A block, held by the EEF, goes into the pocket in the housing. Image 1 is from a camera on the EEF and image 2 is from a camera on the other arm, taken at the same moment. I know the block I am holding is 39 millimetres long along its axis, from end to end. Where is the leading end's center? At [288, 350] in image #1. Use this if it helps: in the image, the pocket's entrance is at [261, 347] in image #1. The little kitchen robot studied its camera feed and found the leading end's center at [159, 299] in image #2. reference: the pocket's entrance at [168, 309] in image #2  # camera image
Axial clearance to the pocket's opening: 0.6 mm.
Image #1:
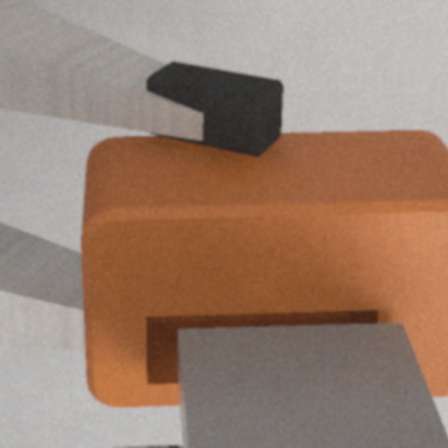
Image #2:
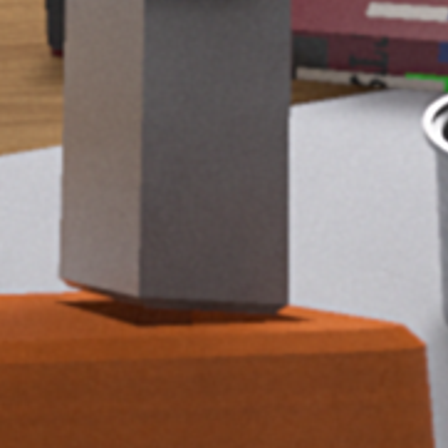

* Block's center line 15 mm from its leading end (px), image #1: [306, 431]
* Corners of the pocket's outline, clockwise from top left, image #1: [145, 316], [378, 309], [372, 377], [146, 384]
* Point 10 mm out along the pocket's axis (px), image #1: [272, 394]
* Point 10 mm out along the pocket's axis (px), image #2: [158, 170]
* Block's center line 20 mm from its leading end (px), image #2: [163, 32]
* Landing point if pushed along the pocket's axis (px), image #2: [159, 307]
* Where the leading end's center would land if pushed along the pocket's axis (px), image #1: [287, 348]
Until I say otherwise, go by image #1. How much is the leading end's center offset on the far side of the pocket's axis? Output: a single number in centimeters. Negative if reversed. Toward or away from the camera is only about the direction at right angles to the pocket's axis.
0.11
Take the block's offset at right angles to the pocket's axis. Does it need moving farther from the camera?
No.
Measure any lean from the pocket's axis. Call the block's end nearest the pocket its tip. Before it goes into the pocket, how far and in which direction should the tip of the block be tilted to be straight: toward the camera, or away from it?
5° away from the camera
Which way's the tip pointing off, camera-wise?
Toward the camera.
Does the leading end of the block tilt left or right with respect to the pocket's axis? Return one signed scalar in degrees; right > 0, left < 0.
1
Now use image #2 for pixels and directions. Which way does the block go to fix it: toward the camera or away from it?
Toward the camera, 3.7 mm.
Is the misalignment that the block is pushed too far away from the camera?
Yes
